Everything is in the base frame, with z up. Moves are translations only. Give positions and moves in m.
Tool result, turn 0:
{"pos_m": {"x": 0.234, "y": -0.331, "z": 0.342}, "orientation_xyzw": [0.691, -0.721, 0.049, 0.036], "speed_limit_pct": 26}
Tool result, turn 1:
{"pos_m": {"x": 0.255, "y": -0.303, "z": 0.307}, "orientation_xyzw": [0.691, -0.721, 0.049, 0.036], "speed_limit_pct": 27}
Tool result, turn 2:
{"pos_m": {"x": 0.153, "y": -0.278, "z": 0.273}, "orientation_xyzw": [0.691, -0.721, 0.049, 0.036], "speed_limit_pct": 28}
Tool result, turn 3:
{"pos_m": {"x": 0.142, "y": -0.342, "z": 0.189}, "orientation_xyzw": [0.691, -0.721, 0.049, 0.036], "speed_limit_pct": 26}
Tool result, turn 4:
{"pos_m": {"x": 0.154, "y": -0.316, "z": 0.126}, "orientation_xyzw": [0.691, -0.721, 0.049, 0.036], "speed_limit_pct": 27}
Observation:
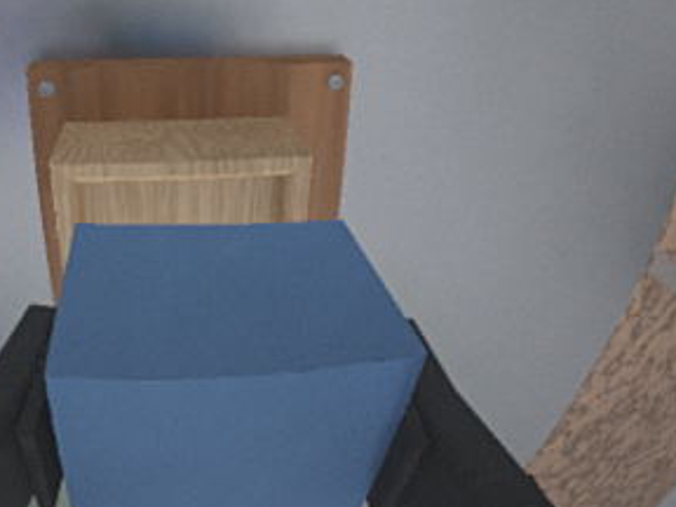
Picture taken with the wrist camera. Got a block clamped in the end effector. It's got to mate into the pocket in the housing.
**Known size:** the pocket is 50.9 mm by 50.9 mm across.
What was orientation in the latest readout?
[0.691, -0.721, 0.049, 0.036]

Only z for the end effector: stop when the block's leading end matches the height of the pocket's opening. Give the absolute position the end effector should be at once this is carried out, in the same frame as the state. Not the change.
{"x": 0.154, "y": -0.316, "z": 0.087}

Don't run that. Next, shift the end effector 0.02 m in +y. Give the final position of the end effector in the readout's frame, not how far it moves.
{"x": 0.154, "y": -0.296, "z": 0.126}
